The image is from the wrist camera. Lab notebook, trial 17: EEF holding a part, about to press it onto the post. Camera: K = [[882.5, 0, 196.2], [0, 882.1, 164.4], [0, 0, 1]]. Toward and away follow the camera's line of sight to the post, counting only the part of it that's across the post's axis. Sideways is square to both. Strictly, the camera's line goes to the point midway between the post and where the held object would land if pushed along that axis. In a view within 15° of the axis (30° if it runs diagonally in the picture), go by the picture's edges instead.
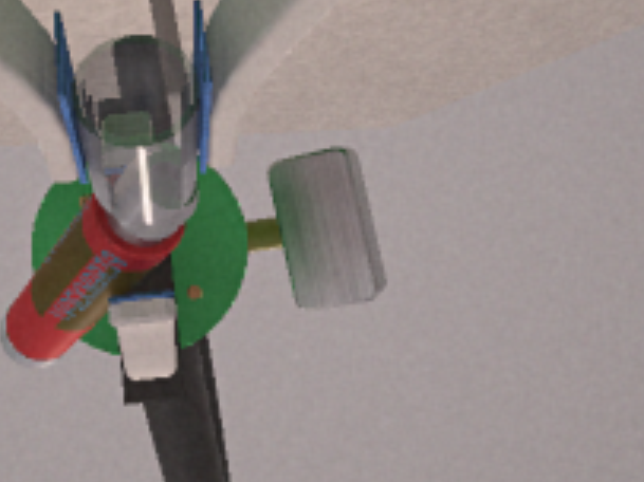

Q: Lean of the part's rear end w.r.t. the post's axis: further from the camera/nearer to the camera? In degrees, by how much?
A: Nearer, 15°
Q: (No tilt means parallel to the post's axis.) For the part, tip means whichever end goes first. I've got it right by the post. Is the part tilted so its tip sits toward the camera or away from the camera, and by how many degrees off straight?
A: Tip away from the camera, 15°
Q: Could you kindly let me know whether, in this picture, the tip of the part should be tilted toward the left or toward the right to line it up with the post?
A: The tip should be tilted toward the left.
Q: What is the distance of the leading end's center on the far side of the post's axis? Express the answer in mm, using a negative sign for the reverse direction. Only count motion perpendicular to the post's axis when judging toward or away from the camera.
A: -8.0
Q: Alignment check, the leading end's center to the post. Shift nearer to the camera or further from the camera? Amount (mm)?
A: Further, 8.0 mm
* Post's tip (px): (168,179)
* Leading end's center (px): (143,175)
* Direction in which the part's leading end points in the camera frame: [-0.02, 0.41, 0.91]
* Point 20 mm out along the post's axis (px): (207,135)
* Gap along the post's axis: 8.0 mm
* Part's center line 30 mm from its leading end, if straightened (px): (206,98)
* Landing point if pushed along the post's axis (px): (130,192)
